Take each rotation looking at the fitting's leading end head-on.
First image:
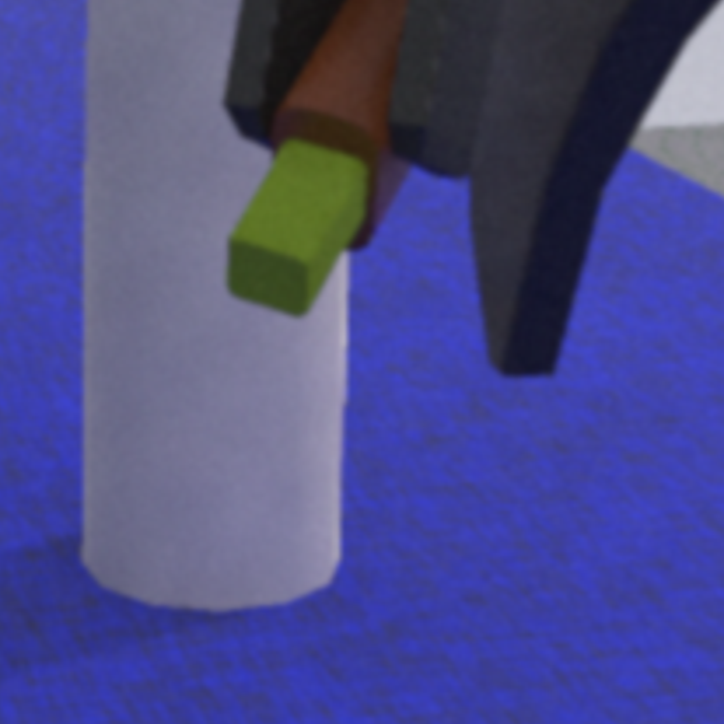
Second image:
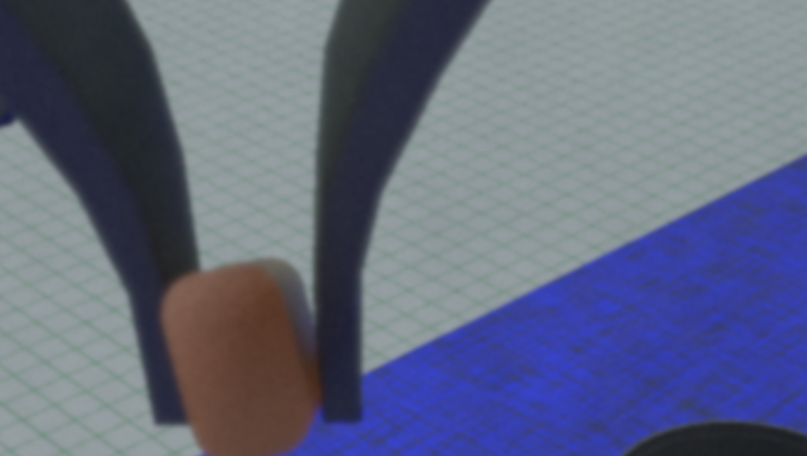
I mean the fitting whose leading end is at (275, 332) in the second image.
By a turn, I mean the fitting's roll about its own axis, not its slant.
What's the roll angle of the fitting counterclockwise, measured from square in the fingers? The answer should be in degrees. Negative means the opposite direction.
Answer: -14
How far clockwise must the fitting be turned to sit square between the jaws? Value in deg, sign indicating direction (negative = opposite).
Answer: -14
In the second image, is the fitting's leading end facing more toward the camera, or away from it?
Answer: away
